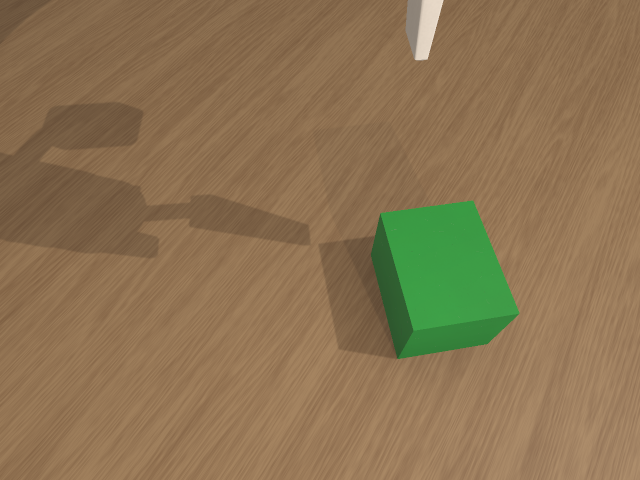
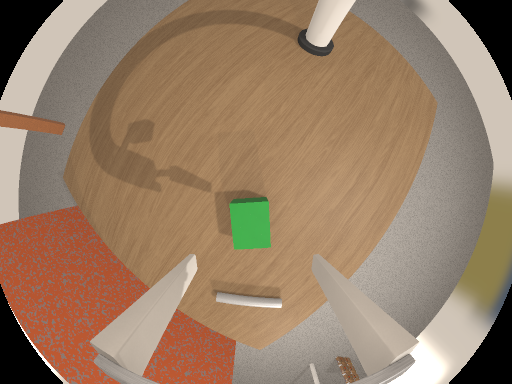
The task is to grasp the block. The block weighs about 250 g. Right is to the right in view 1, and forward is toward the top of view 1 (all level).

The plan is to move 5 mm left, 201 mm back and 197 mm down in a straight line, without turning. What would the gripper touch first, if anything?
The steel rod
